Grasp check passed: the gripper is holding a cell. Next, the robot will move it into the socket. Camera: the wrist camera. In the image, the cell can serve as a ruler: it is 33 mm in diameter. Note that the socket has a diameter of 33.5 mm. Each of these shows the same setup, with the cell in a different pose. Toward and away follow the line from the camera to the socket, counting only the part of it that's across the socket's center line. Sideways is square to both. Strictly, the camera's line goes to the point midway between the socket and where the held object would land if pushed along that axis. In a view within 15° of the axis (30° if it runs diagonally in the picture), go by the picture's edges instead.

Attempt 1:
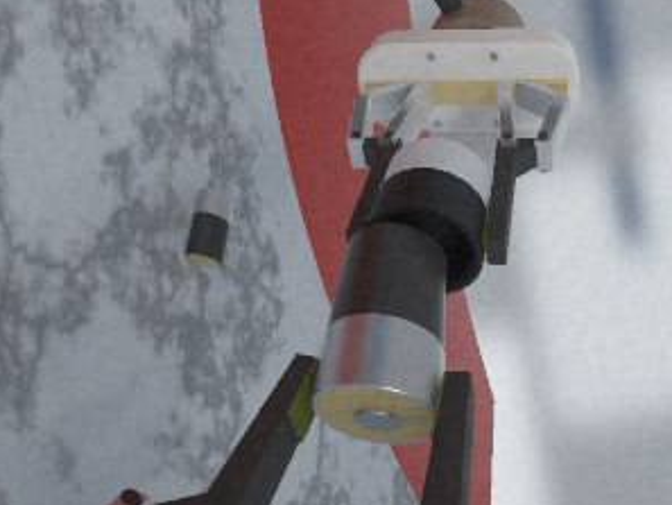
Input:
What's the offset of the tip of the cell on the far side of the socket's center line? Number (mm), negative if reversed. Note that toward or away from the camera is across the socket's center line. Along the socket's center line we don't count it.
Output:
2.8
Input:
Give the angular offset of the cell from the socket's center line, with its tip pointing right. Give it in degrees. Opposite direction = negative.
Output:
-5
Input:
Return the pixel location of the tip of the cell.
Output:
(396, 259)
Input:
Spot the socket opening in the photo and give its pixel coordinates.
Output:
(421, 254)
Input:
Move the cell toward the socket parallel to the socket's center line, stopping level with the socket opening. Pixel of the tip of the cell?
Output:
(398, 253)

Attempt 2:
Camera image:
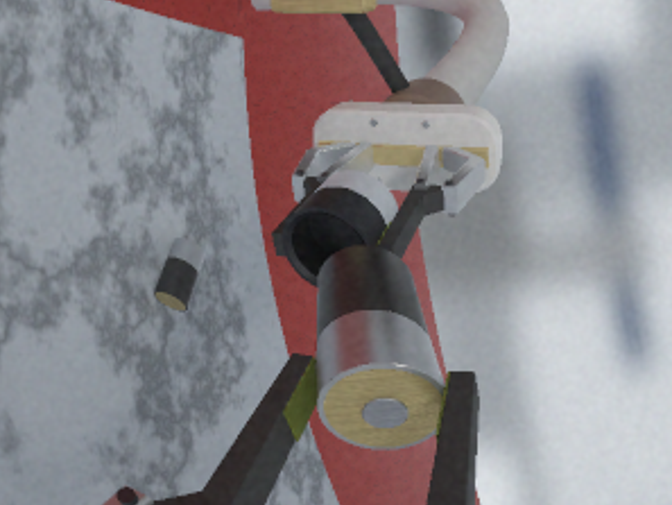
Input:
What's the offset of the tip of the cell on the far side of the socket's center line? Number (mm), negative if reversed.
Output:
-21.8
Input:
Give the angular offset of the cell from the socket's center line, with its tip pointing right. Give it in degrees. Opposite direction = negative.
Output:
-16
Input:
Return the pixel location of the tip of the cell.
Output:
(366, 285)
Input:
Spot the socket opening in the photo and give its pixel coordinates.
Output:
(326, 252)
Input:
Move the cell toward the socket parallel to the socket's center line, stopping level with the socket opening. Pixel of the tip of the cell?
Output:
(388, 242)

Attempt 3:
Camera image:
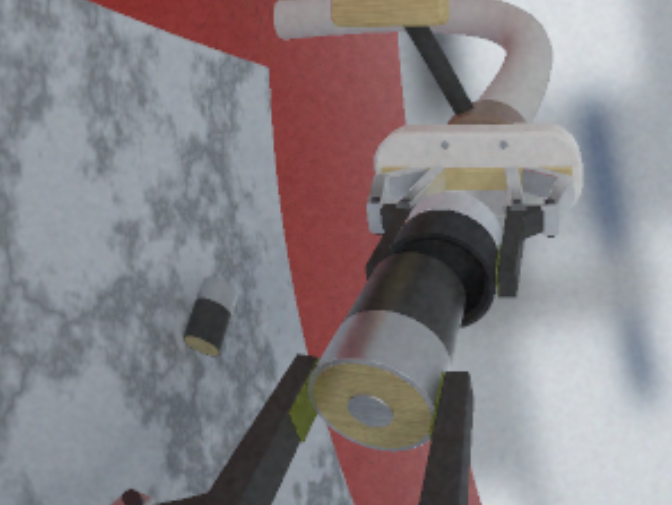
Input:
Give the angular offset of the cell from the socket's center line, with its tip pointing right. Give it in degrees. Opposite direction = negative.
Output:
0
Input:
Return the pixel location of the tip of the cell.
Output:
(417, 293)
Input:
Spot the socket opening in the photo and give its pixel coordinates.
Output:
(436, 283)
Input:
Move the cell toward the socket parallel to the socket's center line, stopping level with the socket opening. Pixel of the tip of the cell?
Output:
(422, 282)

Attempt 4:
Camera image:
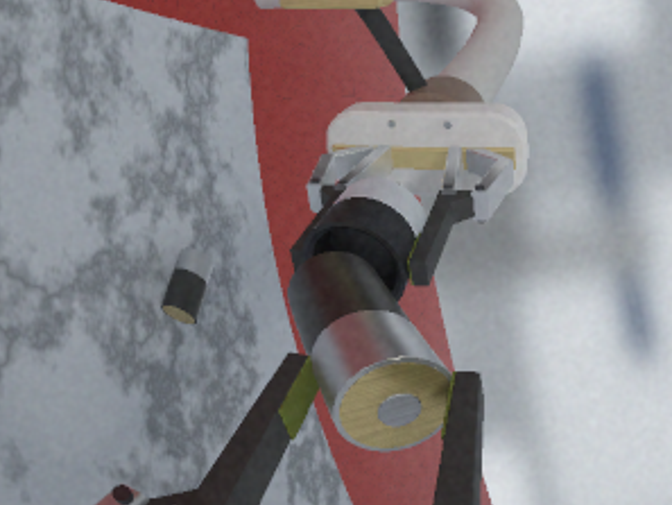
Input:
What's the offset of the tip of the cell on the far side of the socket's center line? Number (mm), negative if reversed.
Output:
-2.6
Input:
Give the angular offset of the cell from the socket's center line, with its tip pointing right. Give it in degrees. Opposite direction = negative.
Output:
-26
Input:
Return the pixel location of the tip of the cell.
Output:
(335, 293)
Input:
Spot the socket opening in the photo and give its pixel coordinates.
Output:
(352, 269)
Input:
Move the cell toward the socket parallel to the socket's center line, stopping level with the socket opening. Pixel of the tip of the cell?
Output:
(352, 263)

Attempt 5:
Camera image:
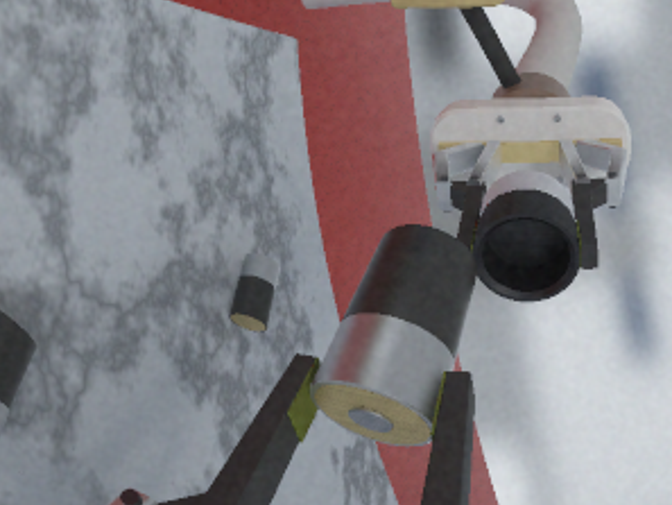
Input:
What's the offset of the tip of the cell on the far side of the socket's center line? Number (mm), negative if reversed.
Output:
-8.9
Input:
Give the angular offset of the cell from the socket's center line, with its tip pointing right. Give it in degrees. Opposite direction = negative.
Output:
3
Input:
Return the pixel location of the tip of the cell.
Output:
(427, 261)
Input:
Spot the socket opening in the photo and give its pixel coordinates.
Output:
(526, 260)
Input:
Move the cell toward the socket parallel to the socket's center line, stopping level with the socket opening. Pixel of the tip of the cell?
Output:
(441, 223)

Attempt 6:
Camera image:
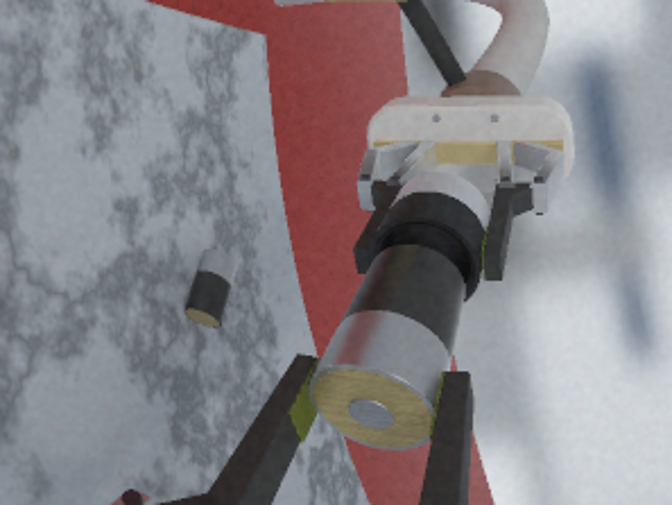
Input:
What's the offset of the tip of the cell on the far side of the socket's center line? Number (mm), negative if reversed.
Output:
0.0
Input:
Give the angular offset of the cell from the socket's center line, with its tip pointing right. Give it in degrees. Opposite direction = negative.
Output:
0
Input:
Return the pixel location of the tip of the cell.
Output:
(416, 284)
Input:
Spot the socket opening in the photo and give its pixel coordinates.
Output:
(423, 266)
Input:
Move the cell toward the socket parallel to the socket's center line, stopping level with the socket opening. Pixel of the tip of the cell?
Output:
(423, 266)

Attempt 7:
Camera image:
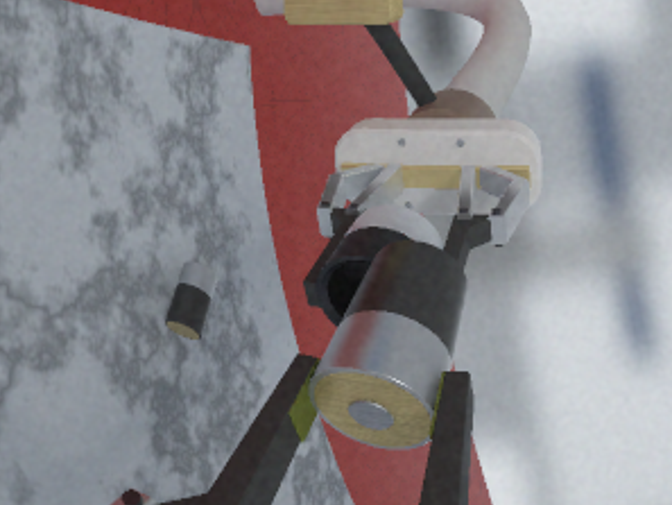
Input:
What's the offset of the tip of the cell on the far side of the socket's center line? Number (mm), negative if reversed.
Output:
-21.2
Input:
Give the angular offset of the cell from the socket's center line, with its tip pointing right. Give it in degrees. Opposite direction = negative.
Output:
0
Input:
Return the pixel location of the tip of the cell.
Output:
(419, 280)
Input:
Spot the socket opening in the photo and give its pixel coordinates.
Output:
(369, 303)
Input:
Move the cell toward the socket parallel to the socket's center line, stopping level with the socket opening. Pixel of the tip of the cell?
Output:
(420, 276)

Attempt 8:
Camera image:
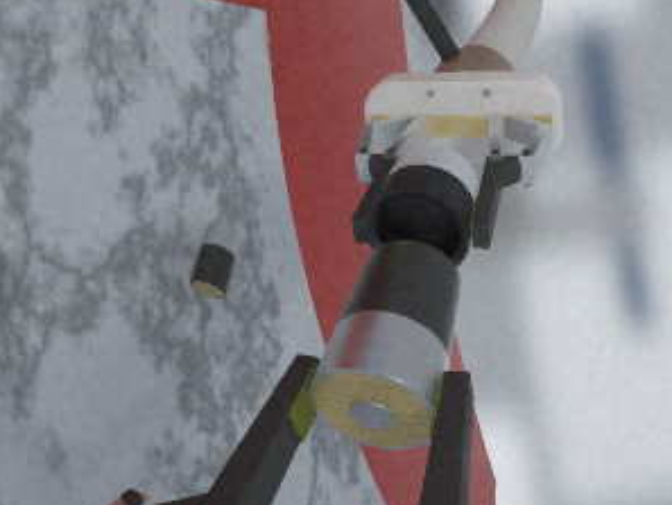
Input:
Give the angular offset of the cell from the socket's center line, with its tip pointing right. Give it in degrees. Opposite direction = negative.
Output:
-1
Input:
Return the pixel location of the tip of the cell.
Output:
(412, 279)
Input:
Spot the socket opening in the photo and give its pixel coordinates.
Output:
(416, 235)
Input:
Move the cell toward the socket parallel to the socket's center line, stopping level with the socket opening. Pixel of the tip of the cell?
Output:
(427, 236)
